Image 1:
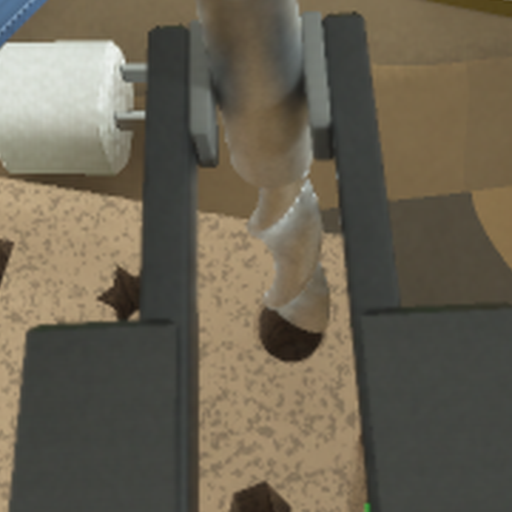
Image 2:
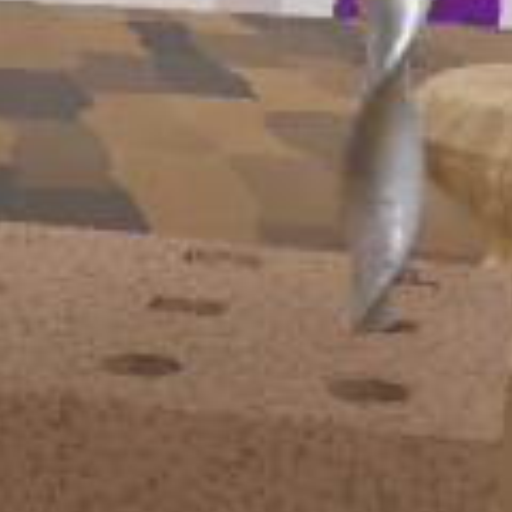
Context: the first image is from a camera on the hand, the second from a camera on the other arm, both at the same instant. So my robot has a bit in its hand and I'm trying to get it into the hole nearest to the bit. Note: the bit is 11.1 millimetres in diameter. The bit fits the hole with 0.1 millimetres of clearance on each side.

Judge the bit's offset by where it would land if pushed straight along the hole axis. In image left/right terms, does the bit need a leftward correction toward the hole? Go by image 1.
Yes
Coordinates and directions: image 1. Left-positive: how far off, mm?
-2 mm
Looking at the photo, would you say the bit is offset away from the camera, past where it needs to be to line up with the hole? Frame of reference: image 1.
No
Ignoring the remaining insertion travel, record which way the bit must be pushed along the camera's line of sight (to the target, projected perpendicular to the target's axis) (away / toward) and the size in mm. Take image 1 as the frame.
Away, 1 mm
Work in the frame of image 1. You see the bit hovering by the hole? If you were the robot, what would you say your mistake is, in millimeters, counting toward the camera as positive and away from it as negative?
+1 mm
